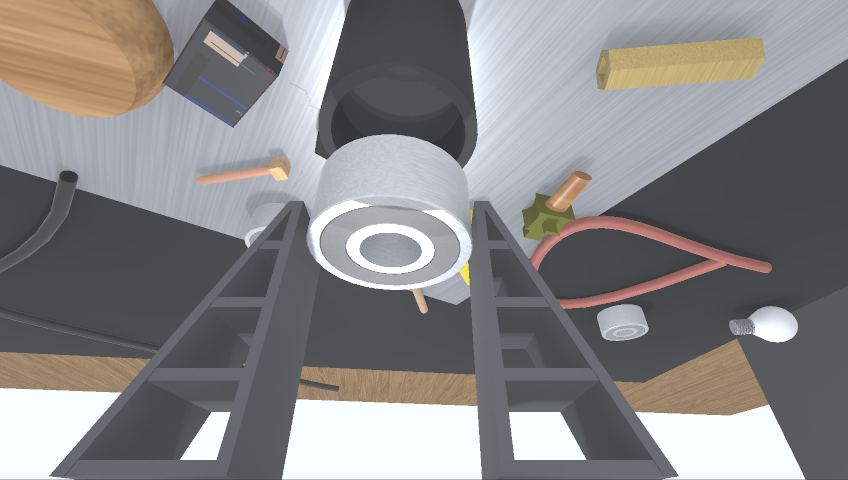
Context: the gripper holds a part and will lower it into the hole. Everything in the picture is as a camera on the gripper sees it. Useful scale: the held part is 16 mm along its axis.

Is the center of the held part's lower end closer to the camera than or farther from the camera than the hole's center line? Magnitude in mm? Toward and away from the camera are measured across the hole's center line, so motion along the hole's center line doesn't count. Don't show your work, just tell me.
0.0 mm
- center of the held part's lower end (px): [394, 193]
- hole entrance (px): [398, 138]
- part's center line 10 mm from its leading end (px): [392, 227]
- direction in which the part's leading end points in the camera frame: [0.00, -0.81, 0.59]
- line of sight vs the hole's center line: 39.6 degrees
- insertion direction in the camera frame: [0.00, -0.81, 0.59]
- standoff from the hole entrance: 19.8 mm
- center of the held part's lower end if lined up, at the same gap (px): [394, 193]
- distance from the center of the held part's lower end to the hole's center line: 0.0 mm
